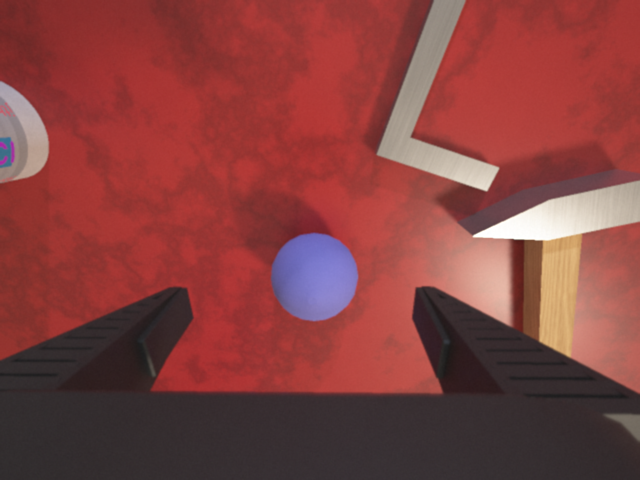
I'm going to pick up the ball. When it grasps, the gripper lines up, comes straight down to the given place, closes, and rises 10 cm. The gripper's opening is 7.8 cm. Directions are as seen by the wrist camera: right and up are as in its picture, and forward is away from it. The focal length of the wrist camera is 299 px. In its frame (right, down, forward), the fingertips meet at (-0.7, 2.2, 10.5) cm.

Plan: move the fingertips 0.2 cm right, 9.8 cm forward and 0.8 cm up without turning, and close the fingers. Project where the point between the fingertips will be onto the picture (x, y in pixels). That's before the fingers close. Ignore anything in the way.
(313, 259)

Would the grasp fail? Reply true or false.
false
